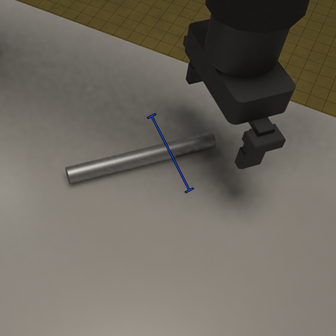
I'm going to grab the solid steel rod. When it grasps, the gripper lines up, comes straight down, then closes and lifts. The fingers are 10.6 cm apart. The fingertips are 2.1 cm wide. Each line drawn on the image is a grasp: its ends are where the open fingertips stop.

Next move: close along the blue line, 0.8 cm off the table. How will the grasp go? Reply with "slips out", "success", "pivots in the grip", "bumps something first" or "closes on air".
success
